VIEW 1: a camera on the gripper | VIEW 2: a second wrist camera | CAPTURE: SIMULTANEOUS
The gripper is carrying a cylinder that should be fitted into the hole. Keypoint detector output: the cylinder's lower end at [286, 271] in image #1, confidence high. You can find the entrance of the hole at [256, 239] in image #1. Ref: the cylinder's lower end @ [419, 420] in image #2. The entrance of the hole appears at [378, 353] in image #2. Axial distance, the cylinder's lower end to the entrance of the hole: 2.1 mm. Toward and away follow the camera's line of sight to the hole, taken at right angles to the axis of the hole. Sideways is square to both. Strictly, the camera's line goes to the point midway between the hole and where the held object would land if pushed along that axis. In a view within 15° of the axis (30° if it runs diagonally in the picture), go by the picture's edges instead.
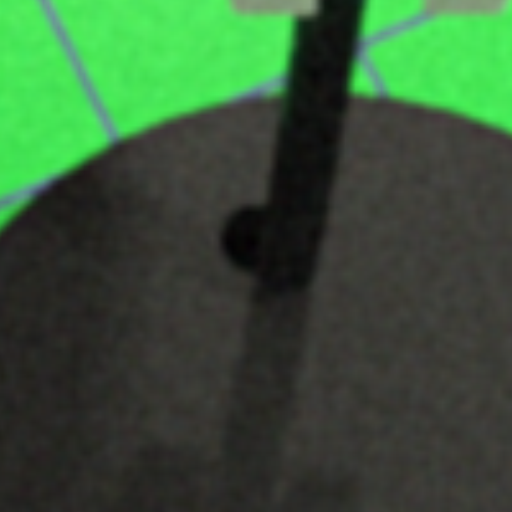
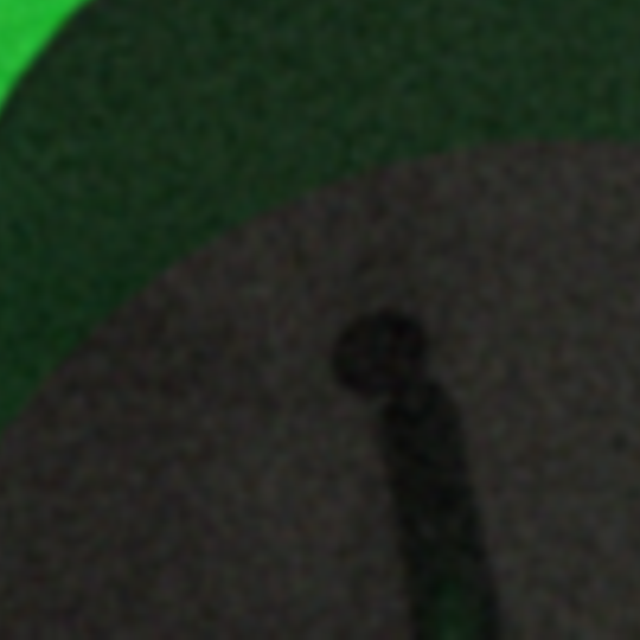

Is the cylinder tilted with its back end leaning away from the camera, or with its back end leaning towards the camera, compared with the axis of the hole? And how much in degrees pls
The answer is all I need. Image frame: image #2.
Towards, 16 degrees

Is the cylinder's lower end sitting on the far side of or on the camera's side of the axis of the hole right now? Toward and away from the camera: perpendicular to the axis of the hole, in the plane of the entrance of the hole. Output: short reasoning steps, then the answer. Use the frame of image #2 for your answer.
Image #2: tip at [419, 420], hole at [378, 353]
Image #1: tip at [286, 271], hole at [256, 239]
Let g be the gap along the axis, d the offset away from image #2's camera, and s the offset to the right in image #2
s ≈ 1.8 mm
In image #2 it looks 3.9 mm out along the axis: 0.62 g + 0.78 d - 0.01 s = 3.9
In image #1 it looks -1.5 mm out along the axis: 0.3 g - 0.86 d + 0.42 s = -1.5
Solving: g = 2.1 mm, d = 3.4 mm
=> Far side
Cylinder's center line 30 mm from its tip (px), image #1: [324, 43]
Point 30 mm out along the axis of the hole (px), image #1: [302, 116]
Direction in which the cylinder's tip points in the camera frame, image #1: [-0.12, 0.48, 0.87]
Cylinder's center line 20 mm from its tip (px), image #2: [450, 593]
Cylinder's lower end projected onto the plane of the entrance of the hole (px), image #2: [415, 396]
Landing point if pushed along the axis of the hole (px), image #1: [283, 278]

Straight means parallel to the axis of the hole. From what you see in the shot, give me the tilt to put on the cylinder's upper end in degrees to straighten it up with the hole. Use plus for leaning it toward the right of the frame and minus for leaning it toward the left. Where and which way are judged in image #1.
7°
